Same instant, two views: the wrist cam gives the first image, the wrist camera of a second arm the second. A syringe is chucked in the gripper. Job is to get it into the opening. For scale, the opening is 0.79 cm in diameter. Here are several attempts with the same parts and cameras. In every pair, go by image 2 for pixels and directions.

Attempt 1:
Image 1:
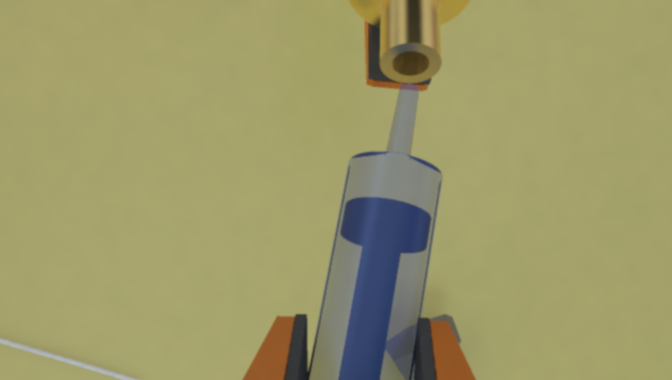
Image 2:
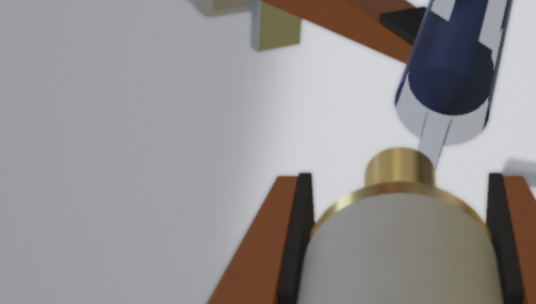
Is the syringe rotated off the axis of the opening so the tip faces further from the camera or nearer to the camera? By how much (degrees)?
further, 7°

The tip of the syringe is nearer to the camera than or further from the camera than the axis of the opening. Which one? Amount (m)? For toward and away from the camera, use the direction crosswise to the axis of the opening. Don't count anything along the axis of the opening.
further, 0.0007 m

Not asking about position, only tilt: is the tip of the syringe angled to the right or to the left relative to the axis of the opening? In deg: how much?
left, 12°

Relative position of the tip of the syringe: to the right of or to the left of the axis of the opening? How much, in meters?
right, 0.0043 m

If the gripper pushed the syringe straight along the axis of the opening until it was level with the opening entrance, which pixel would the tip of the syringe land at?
(424, 179)

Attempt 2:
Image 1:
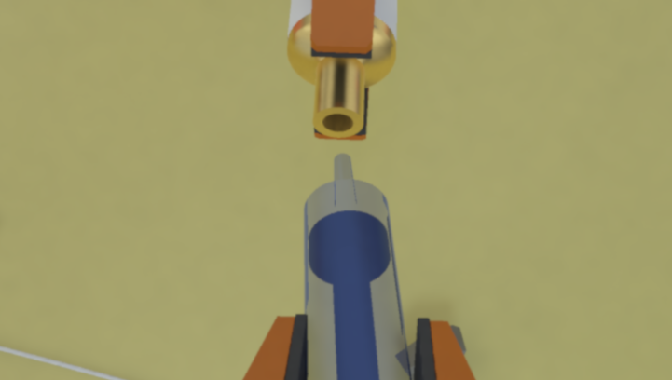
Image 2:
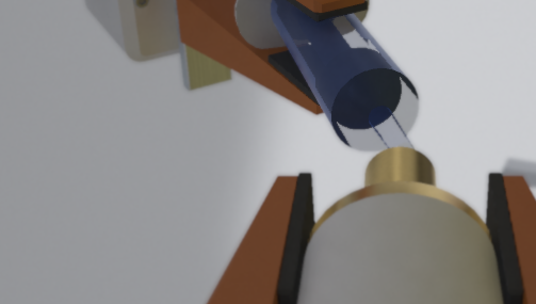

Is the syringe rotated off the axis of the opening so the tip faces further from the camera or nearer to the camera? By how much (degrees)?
nearer, 5°

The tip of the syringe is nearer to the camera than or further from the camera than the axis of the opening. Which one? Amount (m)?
further, 0.0016 m

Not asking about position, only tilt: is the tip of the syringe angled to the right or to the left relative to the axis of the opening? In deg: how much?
right, 18°

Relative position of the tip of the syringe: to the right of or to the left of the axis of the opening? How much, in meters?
right, 0.0008 m

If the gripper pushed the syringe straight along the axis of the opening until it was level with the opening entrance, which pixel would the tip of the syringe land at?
(404, 184)
